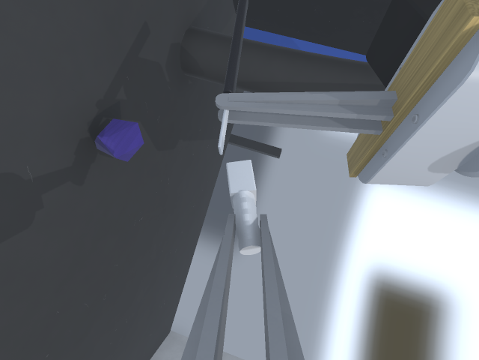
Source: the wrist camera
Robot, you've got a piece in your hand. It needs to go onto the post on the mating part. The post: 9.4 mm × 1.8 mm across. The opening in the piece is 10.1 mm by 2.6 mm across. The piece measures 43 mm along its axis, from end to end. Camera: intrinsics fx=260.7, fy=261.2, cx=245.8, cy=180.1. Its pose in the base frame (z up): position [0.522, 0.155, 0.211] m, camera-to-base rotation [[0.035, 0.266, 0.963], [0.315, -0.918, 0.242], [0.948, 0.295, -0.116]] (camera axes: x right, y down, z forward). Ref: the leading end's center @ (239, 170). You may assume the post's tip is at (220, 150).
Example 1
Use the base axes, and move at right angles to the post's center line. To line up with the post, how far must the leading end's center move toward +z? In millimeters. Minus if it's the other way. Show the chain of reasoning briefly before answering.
Move to the right ≈ -12.0 mm, along [0.14, 0.21, 0.97]
Move further from the camera ≈ 3.4 mm, along [0.98, -0.20, -0.10]
z: -12.0 × 0.97 + 3.4 × -0.1 = -12.0 mm
So: -12.0
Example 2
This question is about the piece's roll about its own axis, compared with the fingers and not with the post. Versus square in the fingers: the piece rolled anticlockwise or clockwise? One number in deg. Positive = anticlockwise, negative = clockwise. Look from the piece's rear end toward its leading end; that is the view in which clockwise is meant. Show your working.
Across its leading end, its midline runs from (227, 172) to (251, 168)
Square in the fingers, that would run from (227, 172) to (251, 168)
So it's rolled about 0°
So: 0
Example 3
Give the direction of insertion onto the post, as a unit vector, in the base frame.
[0.17, 0.96, -0.23]
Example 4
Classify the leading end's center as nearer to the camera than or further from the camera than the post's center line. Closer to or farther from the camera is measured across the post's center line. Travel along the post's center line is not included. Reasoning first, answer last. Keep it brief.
Leading end at (239, 170), post at (220, 150)
Gap along the axis ≈ 12.4 mm
Pushed straight on, it lands at (241, 150)
Its miss has a component of 3.2 px nearer to the camera
Scale that way ≈ 0.92 px/mm
Offset = 3.2 / 0.92 = 3.5 mm
So: Nearer
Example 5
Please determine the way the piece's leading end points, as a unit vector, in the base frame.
[0.19, 0.88, -0.44]
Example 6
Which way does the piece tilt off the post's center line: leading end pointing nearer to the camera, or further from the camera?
Further
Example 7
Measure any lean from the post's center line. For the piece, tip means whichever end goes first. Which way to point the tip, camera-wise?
Toward the camera.
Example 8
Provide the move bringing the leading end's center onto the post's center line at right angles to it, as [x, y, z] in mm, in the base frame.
[1.6, -3.1, -12.0]
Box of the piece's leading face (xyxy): [225, 159, 251, 180]
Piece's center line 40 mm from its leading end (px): (250, 244)
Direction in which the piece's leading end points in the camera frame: [-0.14, -0.89, 0.44]
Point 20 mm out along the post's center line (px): (215, 182)
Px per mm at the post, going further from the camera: 0.9
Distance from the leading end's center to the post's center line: 12.5 mm
